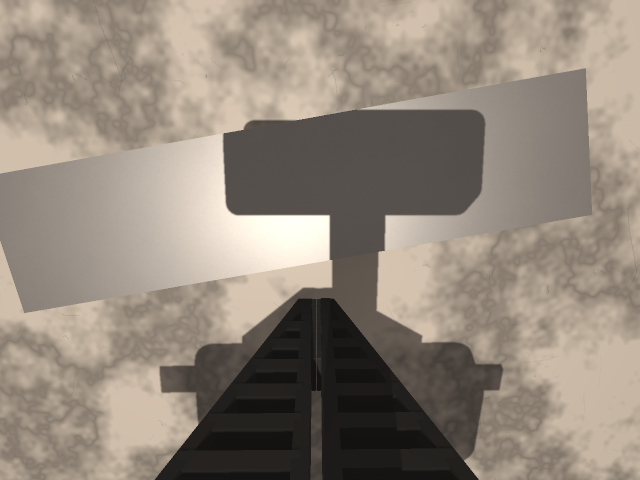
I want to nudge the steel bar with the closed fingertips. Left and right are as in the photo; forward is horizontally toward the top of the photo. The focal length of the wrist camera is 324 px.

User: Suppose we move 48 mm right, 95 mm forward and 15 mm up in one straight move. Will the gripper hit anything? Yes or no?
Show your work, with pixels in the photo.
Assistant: Path of the gripper's tip: [316, 314] to [485, 12]
Height above the table: 12 mm to 27 mm
After 18 mm, a finger hits the steel bar at [321, 256].
Answer: Yes

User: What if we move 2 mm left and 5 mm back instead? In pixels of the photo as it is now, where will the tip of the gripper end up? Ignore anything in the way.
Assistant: [310, 326]
